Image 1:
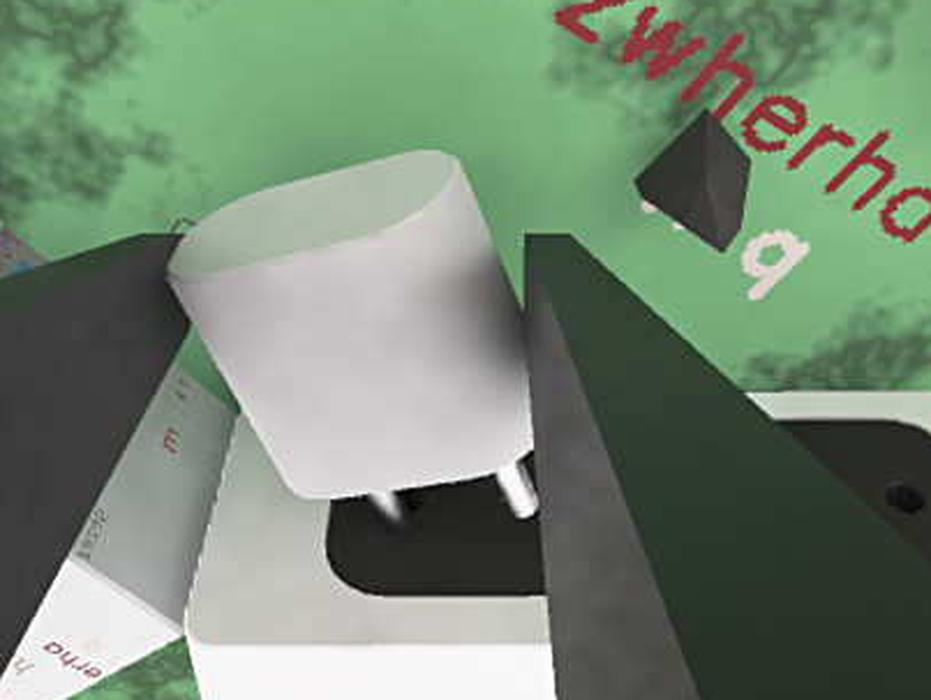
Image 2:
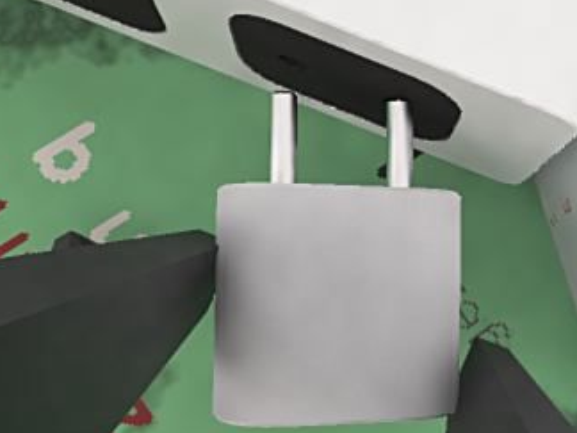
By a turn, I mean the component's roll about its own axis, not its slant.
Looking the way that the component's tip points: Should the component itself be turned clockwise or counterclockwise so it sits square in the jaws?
counterclockwise
